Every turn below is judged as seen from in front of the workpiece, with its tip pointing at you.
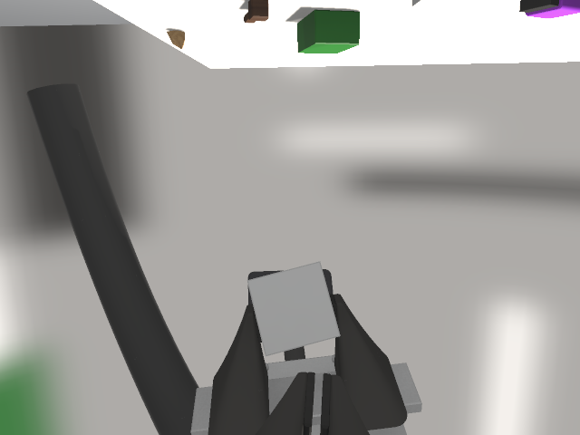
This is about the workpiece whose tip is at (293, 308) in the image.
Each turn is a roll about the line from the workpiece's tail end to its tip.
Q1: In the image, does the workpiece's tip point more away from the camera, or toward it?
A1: toward
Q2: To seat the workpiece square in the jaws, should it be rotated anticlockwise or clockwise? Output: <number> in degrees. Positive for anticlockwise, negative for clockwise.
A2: -8
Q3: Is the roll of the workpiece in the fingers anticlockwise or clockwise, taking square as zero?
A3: anticlockwise
